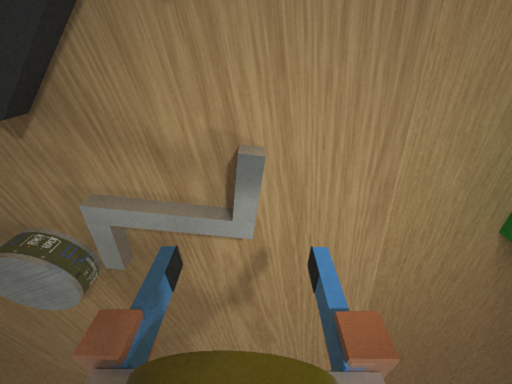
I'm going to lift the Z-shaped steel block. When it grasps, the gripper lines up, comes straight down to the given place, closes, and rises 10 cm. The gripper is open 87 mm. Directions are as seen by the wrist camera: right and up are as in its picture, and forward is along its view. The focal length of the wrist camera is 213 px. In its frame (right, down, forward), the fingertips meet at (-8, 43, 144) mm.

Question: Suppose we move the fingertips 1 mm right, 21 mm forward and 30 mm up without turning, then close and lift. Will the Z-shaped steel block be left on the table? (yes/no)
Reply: yes
